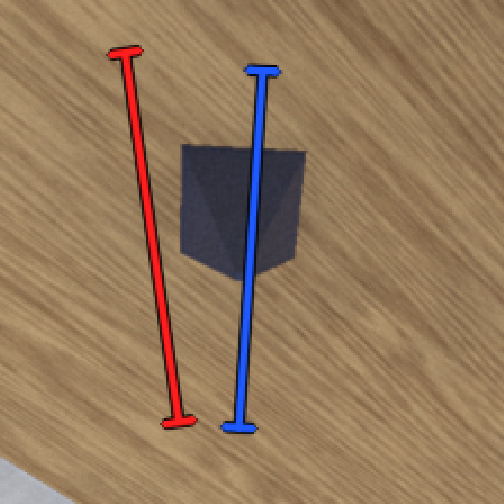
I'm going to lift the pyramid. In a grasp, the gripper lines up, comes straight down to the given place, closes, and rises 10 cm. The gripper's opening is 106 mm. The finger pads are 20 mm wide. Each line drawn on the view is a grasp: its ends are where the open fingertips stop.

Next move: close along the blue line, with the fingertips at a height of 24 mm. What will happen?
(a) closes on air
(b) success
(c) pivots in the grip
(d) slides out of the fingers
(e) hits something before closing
b
